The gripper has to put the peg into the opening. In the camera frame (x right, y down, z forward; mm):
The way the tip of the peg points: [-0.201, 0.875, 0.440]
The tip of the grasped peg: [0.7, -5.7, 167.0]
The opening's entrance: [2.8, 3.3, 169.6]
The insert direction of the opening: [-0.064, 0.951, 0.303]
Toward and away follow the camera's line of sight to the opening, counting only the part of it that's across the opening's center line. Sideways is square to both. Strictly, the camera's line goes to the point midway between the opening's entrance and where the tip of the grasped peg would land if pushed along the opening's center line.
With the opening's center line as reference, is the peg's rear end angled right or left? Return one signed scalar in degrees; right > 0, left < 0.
8

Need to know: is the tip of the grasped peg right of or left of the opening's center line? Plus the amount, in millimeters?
2.7 mm left

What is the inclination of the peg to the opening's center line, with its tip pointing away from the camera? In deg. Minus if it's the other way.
9
